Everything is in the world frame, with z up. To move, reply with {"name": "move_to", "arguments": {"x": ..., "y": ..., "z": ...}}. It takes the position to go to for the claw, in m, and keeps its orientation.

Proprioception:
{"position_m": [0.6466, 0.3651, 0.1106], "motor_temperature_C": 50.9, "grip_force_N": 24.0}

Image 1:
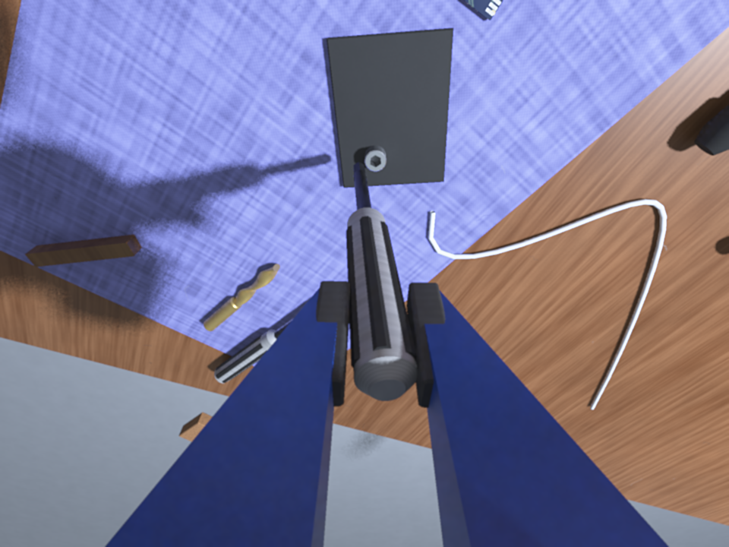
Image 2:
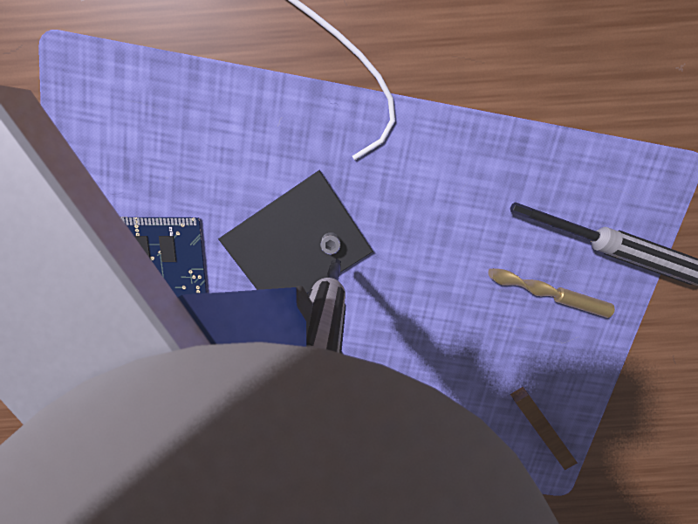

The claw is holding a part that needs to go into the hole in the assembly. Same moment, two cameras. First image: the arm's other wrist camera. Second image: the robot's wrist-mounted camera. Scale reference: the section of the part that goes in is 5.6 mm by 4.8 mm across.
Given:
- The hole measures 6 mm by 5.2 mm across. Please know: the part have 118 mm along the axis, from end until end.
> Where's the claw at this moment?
[0.6466, 0.3651, 0.1106]
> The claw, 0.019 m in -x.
{"name": "move_to", "arguments": {"x": 0.6276, "y": 0.3651, "z": 0.1106}}
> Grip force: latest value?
24.0 N
